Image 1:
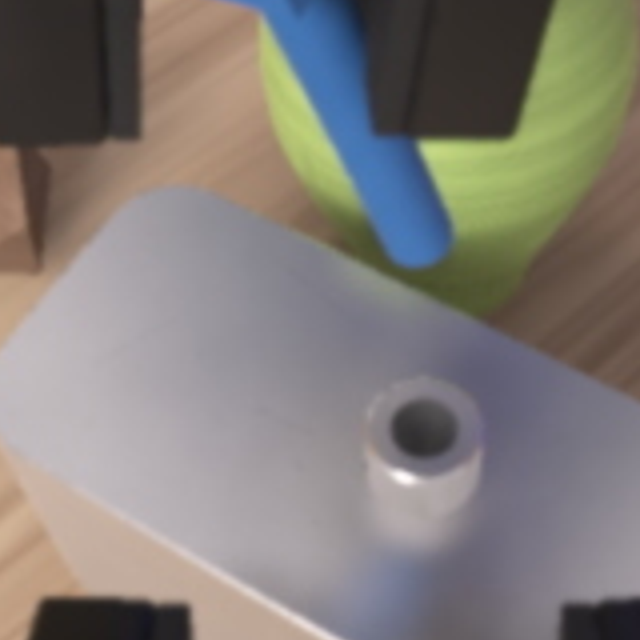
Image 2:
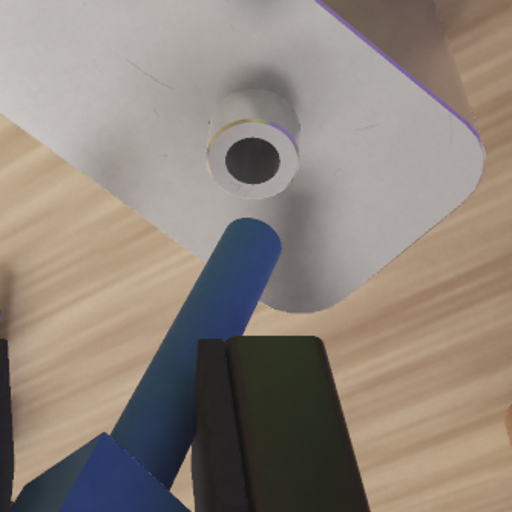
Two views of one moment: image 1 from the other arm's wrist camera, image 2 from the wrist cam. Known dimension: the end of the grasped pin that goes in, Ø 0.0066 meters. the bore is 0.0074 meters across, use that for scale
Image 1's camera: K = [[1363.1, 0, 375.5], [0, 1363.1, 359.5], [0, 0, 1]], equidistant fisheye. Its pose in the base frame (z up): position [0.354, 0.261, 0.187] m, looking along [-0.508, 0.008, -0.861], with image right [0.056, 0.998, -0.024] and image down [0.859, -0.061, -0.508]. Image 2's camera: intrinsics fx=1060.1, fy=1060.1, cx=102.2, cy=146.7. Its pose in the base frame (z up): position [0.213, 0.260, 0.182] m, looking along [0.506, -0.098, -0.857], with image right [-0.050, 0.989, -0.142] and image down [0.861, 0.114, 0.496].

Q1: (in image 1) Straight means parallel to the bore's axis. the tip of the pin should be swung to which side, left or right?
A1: left

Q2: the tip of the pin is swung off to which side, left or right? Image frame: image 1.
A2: right

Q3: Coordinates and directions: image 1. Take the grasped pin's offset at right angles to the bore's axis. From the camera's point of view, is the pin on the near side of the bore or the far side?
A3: The far side.

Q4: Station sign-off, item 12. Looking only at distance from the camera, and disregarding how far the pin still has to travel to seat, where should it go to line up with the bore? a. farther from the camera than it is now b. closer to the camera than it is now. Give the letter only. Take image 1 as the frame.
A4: b

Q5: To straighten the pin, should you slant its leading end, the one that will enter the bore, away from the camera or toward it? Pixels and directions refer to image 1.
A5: toward

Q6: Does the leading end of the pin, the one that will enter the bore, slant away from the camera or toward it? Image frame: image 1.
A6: away

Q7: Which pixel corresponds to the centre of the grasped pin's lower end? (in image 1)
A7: (419, 235)

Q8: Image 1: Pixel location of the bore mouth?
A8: (424, 428)

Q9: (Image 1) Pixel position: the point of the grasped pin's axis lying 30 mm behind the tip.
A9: (317, 25)

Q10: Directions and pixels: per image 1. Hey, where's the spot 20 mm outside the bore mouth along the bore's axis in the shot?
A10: (425, 329)

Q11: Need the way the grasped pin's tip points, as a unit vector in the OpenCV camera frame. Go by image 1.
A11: [0.28, 0.45, 0.85]

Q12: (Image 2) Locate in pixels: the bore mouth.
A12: (252, 161)

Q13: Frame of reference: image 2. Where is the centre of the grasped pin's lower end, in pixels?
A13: (252, 243)

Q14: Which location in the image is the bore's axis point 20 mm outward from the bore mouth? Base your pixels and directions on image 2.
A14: (249, 246)

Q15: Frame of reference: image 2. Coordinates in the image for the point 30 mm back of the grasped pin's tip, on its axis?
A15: (156, 429)

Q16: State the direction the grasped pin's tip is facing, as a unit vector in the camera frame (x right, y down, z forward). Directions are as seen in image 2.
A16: [0.39, -0.48, 0.79]

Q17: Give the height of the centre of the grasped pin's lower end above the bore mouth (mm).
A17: 27.3 mm

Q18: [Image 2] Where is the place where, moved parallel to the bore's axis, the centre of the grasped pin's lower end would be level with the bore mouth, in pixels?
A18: (256, 124)

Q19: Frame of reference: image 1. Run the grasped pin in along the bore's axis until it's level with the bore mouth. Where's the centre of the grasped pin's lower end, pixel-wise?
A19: (418, 382)

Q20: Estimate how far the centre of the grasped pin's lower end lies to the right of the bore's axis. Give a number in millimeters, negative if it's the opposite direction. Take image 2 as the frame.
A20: +0.3
